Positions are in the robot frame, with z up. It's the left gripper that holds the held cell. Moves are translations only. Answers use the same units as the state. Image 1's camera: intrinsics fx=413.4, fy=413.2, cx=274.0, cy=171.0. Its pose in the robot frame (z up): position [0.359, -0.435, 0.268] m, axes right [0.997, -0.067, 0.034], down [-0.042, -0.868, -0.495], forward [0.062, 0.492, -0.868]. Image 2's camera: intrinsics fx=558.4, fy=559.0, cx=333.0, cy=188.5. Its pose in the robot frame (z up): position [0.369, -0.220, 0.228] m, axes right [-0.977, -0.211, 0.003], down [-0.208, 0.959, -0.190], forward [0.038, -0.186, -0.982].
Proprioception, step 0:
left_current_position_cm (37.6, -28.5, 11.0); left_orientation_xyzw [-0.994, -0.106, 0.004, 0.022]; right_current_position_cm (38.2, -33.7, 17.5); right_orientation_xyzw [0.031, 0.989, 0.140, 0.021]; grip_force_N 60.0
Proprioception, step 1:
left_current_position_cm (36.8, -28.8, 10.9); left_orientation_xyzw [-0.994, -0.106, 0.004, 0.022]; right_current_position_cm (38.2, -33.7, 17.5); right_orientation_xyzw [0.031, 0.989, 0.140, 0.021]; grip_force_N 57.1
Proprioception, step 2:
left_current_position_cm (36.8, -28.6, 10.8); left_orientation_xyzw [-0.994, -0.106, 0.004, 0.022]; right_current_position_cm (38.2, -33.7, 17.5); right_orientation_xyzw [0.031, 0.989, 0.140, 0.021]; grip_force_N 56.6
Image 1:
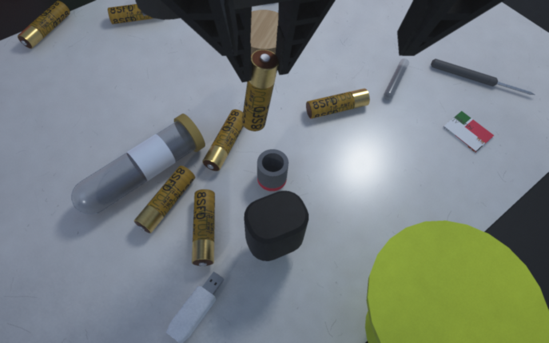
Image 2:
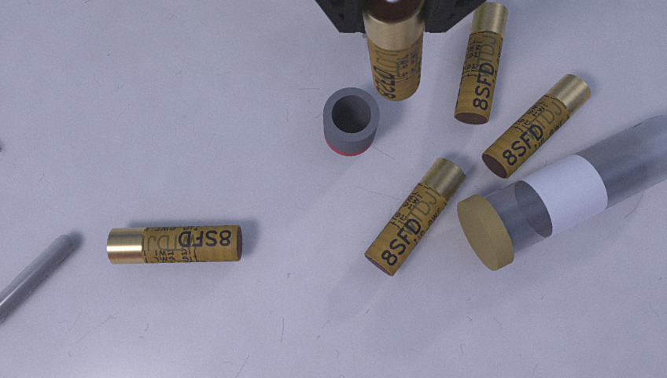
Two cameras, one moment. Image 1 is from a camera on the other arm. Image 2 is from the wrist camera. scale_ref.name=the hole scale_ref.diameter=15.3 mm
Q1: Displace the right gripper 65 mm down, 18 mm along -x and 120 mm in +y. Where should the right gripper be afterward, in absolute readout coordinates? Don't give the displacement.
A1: (36.4, -21.7, 11.0)

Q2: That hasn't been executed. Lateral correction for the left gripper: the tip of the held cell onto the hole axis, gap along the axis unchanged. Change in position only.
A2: (1.3, -0.1, 0.0)
